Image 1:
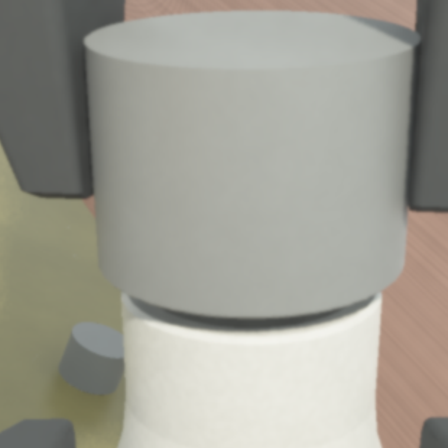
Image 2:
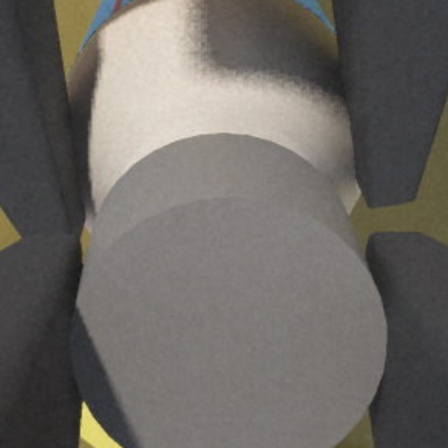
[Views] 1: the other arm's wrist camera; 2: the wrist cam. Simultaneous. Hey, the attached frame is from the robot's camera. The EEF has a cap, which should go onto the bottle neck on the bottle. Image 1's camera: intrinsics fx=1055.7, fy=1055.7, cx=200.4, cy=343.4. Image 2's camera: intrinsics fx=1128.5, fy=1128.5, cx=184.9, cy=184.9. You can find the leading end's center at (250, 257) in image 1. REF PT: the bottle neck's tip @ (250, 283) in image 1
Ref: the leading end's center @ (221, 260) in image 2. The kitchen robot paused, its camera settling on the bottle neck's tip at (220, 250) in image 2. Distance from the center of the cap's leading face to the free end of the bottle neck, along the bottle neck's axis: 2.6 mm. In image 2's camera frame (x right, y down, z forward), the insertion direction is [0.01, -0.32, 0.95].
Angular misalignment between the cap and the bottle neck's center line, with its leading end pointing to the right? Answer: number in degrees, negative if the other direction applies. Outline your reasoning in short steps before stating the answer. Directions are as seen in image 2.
Leading end at (221, 260)
10 mm back along its center line: (224, 300)
If it were straight, that would be at (224, 301)
The difference has a component of 0.4 px to the right
At about 10.52 px/mm, that's 0.4 / 10.52 = 0.0 mm
Its rear end leans asin(0.0 / 10) = 0° that way
=> 0
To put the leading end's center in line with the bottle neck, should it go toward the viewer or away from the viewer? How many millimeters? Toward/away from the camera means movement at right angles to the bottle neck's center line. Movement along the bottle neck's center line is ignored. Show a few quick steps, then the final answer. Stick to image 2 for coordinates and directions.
Image 2: leading end at (221, 260), bottle neck at (220, 250)
Image 1: leading end at (250, 257), bottle neck at (250, 283)
Let g be the gap along the axis, d the offset away from image 2's camera, and s the offset to the right in image 2
s ≈ 0.1 mm
In image 2 it looks 1.1 mm out along the axis: 0.38 g + 0.93 d = 1.1
In image 1 it looks 2.4 mm out along the axis: 0.93 g + 0.38 d + 0.02 s = 2.4
Solving: g = 2.5 mm, d = 0.2 mm
=> 0.2 mm toward
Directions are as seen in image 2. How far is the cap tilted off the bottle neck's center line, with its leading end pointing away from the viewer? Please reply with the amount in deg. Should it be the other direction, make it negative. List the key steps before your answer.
Leading end at (221, 260)
10 mm back along its center line: (224, 300)
If it were straight, that would be at (224, 301)
The difference has a component of 0.4 px toward the viewer
At about 9.6 px/mm, that's 0.4 / 9.6 = 0.0 mm
Its rear end leans asin(0.0 / 10) = 0° that way
=> 0
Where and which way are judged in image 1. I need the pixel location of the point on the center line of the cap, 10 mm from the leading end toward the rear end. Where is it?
(250, 149)
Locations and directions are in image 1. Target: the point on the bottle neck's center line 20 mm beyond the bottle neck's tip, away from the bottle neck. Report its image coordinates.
(252, 63)
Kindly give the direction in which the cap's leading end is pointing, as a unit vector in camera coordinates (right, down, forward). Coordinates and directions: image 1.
[0.02, 0.90, 0.43]
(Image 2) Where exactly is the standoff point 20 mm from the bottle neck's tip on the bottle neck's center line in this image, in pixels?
(225, 335)
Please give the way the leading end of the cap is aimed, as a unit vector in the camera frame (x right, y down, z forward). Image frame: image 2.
[0.00, -0.32, 0.95]
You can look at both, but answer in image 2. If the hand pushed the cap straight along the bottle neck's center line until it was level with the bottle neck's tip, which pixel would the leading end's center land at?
(221, 251)
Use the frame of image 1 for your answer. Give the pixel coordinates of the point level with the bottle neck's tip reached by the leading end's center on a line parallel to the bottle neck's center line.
(249, 283)
